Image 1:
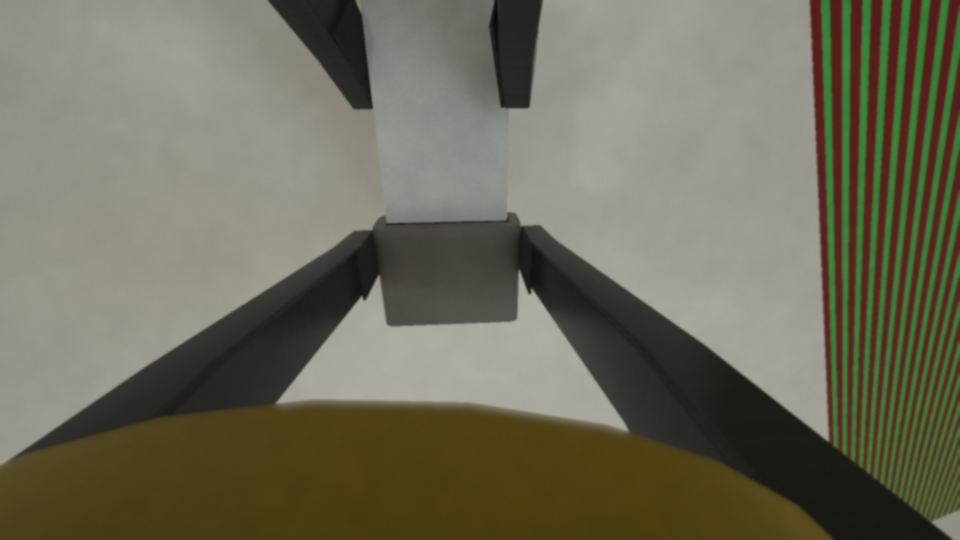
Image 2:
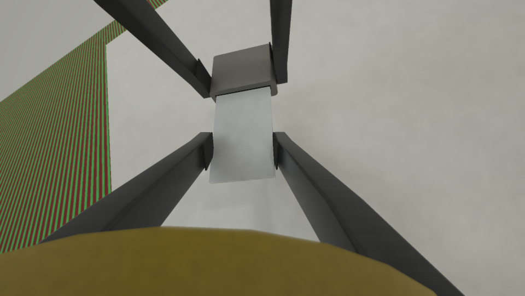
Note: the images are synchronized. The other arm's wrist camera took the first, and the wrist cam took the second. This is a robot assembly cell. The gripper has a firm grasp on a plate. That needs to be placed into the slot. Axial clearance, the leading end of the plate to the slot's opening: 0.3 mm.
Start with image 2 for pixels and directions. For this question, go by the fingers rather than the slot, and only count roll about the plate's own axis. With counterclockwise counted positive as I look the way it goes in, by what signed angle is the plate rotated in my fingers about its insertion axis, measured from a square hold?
16°
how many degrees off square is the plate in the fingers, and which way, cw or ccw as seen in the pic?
16° ccw
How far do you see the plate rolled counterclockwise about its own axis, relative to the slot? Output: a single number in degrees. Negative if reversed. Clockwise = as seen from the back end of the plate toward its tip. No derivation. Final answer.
0
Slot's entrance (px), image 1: (448, 221)
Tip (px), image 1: (447, 220)
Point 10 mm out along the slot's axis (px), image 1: (446, 196)
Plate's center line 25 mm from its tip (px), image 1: (444, 155)
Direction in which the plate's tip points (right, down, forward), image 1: [0.01, 0.91, 0.41]
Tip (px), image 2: (243, 92)
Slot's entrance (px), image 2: (242, 92)
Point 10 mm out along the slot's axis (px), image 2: (242, 102)
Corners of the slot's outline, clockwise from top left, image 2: (214, 95), (270, 84), (271, 89), (217, 99)
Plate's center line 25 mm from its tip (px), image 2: (242, 117)
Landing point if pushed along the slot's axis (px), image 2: (243, 92)
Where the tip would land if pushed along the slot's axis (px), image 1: (447, 221)
